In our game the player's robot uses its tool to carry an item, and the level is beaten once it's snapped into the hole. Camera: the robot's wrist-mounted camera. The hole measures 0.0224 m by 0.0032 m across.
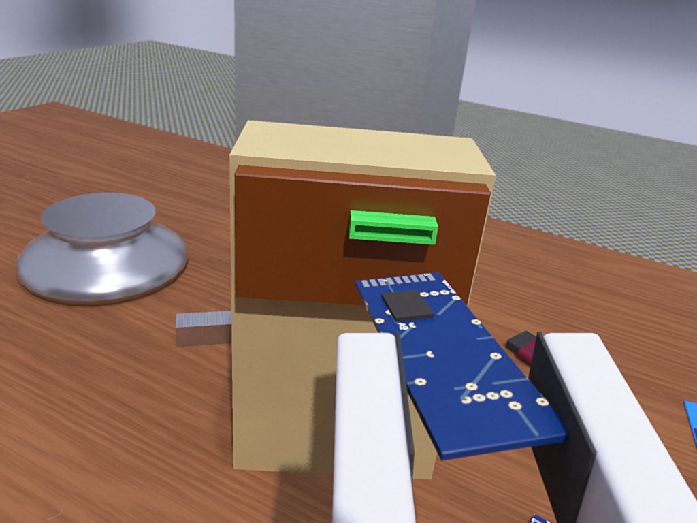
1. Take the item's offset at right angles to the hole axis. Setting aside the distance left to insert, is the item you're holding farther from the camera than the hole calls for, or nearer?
Nearer
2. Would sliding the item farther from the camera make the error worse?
No
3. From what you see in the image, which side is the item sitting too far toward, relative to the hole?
The left
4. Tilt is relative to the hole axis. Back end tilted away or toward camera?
toward
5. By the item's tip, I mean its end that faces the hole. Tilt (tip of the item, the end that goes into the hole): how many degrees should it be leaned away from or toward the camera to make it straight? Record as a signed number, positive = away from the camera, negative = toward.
-4°
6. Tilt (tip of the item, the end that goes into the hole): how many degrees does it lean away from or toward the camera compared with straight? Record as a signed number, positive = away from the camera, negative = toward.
4°
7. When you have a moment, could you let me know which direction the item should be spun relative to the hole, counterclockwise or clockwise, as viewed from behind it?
Clockwise
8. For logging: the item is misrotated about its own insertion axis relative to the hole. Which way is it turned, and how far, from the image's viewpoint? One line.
counterclockwise 5 degrees
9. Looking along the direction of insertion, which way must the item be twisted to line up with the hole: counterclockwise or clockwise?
clockwise
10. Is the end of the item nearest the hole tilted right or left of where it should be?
left
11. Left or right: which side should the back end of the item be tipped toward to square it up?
Left
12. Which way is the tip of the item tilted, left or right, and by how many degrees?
Left, 12 degrees
